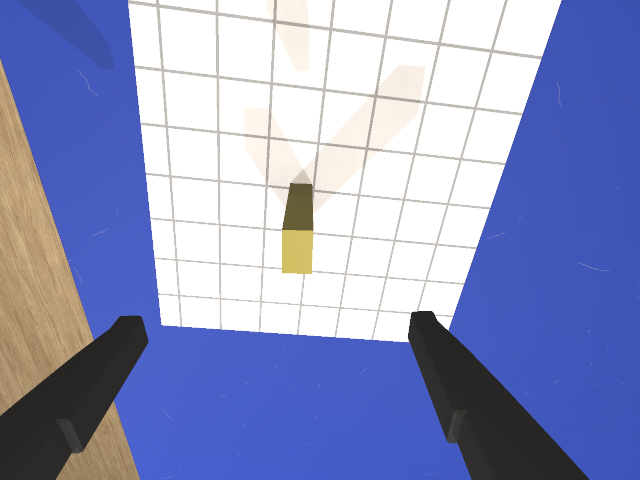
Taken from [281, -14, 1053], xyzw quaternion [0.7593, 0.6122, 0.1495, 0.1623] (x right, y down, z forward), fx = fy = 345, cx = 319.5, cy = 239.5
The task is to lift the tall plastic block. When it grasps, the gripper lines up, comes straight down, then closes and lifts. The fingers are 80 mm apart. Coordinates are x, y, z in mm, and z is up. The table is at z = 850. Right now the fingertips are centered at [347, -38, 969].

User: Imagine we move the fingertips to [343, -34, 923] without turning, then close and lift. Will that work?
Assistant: No
